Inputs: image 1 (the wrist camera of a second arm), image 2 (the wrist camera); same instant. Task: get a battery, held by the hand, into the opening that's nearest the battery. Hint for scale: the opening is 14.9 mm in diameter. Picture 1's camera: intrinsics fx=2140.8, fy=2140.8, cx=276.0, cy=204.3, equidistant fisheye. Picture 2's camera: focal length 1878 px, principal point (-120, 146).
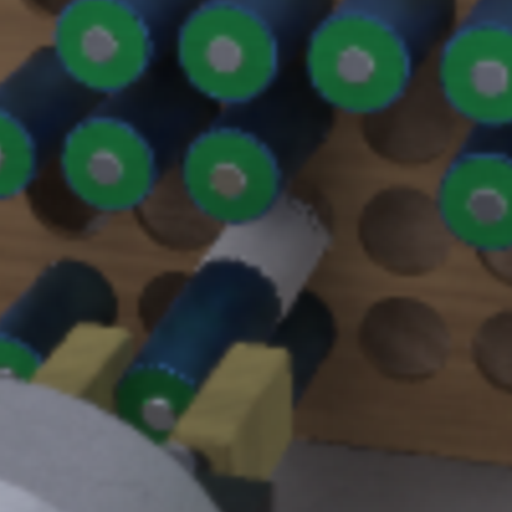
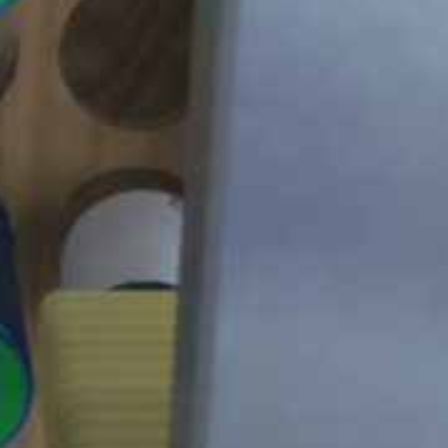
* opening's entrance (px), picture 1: (289, 220)
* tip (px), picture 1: (281, 230)
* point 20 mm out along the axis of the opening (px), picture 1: (251, 272)
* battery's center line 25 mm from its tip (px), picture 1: (225, 315)
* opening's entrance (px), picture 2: (132, 241)
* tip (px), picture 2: (142, 264)
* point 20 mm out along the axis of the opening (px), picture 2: (163, 341)
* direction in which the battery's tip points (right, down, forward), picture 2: [0.11, -0.32, 0.94]
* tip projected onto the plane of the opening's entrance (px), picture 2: (135, 242)
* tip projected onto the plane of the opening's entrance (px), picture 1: (290, 218)
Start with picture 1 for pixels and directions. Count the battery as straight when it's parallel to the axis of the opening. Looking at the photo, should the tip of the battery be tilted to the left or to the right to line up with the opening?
To the left.
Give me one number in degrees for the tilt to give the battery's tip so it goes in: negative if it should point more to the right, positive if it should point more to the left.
+2°
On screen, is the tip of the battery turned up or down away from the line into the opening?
up
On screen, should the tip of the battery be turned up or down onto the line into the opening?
down
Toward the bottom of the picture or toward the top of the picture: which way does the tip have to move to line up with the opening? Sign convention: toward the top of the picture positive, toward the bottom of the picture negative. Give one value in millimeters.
0
